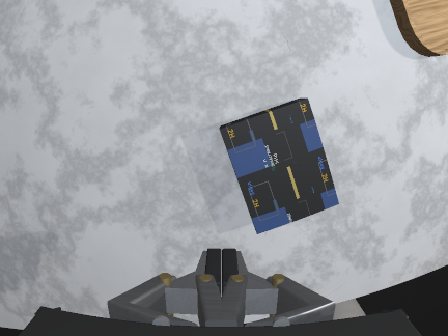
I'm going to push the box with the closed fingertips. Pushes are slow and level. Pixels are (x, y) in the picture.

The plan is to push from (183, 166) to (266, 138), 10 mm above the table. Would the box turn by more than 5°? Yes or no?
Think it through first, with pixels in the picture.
In the picture, it goes mostly right.
The center of mass is at (279, 165).
The push's line passes above the center of mass.
Pushing right, above the center of mass, turns it clockwise.
Answer: Yes
